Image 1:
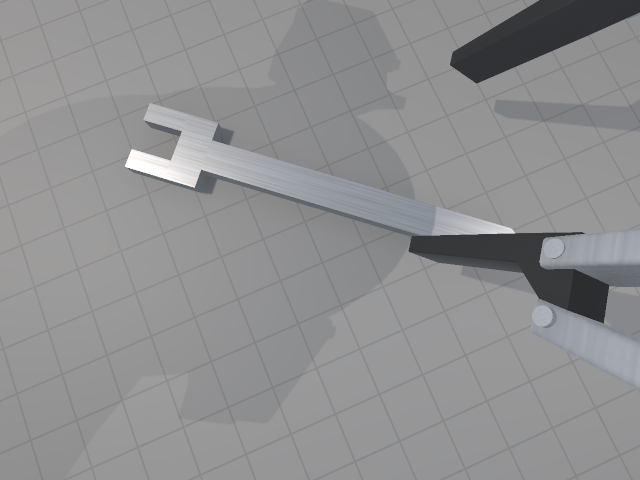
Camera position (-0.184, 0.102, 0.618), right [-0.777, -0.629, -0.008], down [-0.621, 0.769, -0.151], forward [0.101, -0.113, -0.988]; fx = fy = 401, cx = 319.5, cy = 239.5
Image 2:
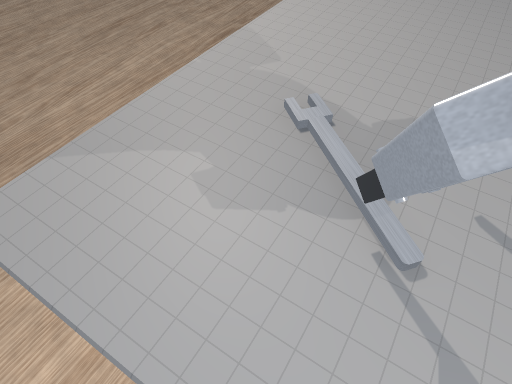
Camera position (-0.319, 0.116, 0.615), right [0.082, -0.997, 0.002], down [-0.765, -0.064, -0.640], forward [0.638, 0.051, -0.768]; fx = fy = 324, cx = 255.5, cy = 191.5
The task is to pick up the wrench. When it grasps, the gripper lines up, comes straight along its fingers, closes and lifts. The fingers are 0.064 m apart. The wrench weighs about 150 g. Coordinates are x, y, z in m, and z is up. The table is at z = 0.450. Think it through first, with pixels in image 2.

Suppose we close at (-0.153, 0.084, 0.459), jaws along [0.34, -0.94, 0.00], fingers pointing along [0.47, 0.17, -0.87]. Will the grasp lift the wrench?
Open fingertips: (277, 164) and (363, 148)
Their height above the table: 0.009 m
Way in: clear.
The fingers overlap it by 0.003 m from their tips.
Width at the pads: 0.013 m
Once gripped, the pads press on it about 5° from head-on.
Weight: about 150 g
Center of mass: (339, 157)
The pads can hold that.
Answer: Yes
